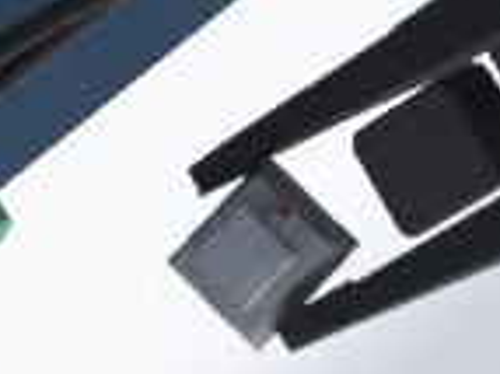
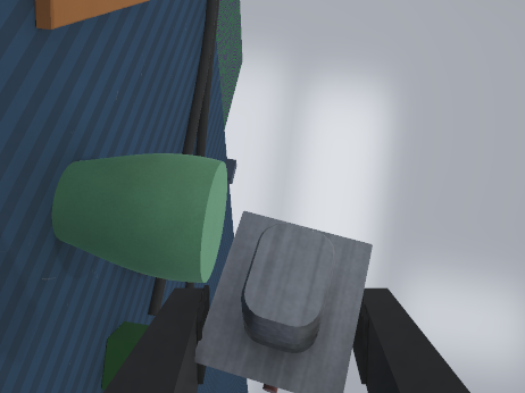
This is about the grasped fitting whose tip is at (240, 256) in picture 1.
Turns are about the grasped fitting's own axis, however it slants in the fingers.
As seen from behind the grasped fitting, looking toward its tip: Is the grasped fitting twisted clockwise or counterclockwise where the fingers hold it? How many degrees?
Clockwise, 16 deg
